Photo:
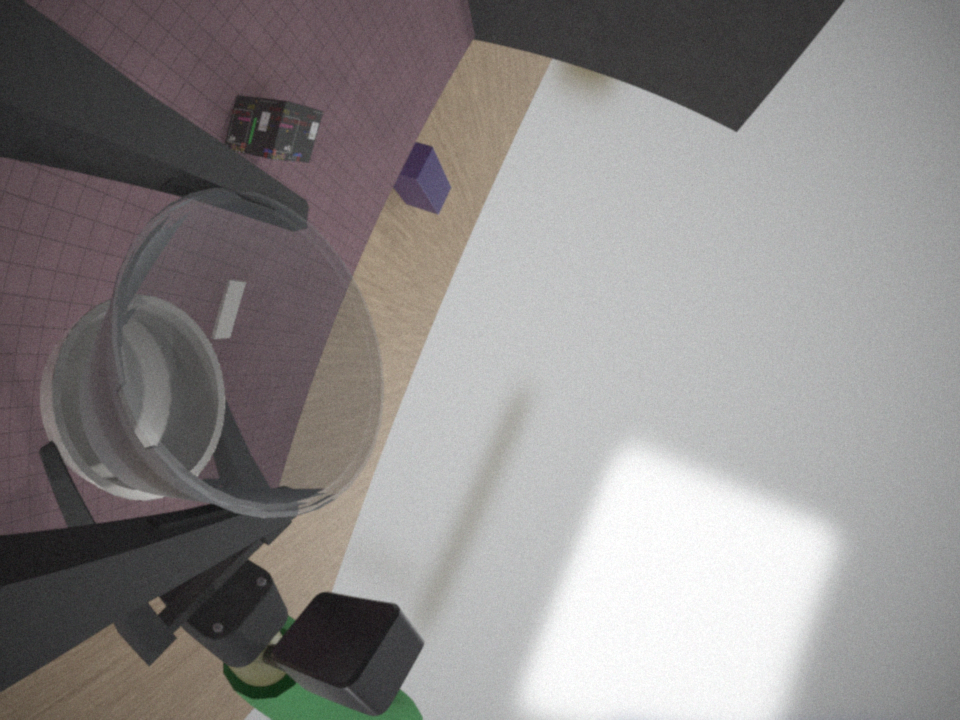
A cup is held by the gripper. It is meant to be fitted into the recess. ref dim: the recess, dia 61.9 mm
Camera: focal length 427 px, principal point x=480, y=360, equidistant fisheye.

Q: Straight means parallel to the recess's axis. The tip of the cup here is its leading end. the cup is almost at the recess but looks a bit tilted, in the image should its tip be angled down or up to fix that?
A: its tip should be angled up.

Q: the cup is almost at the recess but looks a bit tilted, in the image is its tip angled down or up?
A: its tip is angled down.

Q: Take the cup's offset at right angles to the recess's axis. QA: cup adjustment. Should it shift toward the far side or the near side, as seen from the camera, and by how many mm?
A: Far side, 1.3 mm

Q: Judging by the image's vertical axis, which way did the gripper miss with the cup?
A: Down

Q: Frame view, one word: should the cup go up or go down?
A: up
